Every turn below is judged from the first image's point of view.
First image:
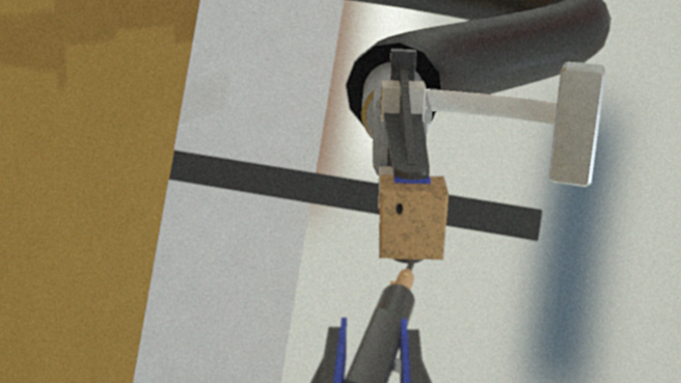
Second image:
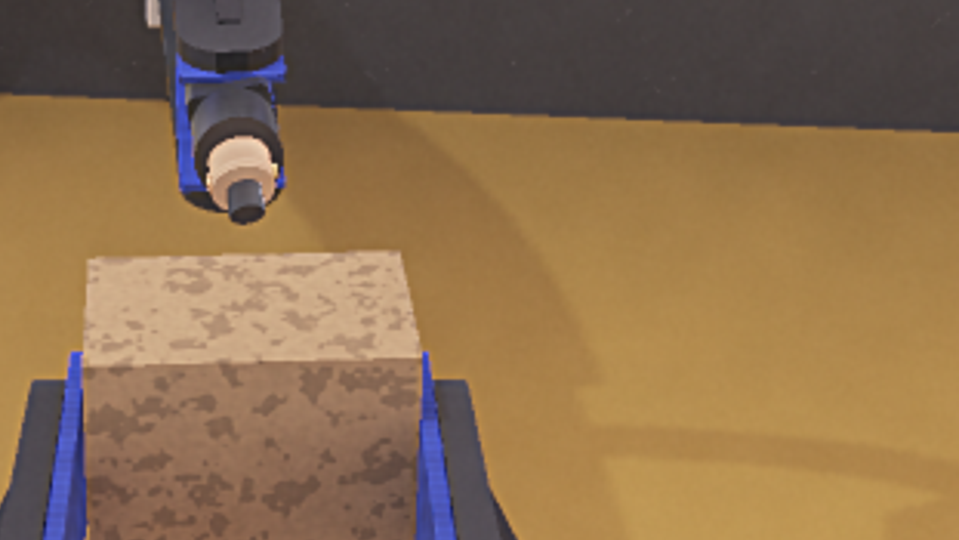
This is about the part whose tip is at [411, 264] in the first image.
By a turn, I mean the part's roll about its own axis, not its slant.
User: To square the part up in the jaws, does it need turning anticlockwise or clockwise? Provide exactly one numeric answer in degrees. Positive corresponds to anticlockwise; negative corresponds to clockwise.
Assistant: 11
